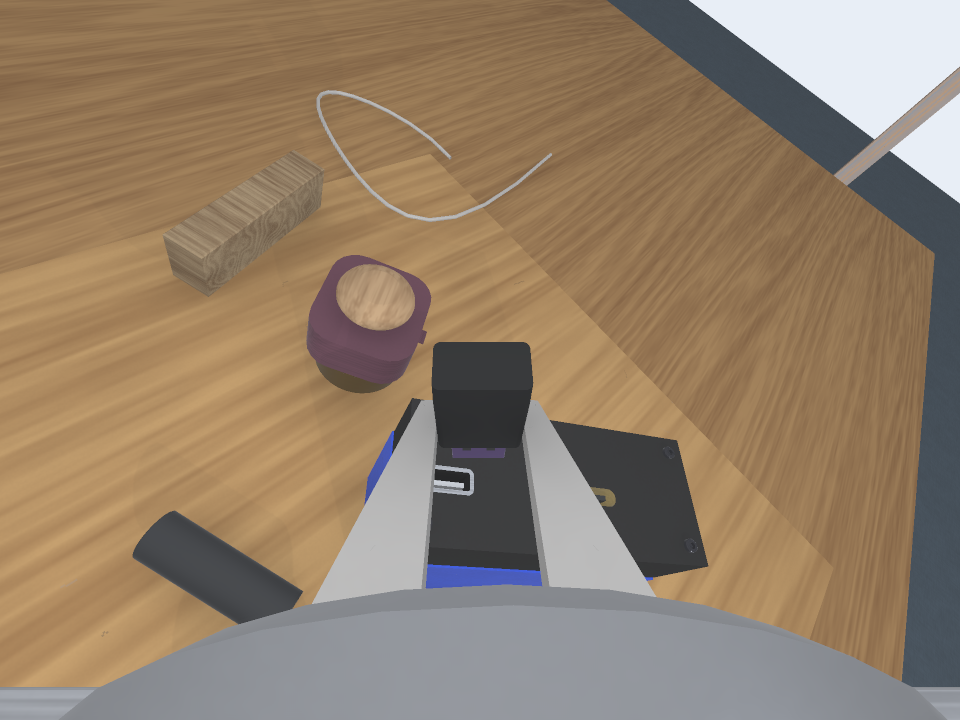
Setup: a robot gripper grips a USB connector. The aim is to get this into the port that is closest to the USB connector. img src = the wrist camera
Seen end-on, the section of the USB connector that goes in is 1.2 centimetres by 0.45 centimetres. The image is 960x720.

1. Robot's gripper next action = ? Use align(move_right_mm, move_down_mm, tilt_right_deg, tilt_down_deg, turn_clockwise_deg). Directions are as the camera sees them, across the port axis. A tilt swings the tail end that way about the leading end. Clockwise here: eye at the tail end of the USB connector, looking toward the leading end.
align(0.0, 0.1, 19, 1, 0)
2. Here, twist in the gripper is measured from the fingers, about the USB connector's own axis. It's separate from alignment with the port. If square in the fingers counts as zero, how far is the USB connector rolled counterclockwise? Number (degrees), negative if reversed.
0
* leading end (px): [478, 449]
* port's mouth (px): [448, 479]
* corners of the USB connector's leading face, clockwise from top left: [452, 440], [503, 440], [504, 458], [452, 458]
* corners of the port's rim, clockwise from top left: [426, 467], [470, 473], [470, 491], [425, 486]
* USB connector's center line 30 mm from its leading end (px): [481, 385]
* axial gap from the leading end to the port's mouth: 23.7 mm
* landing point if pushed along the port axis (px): [448, 479]
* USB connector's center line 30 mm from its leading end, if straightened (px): [535, 391]
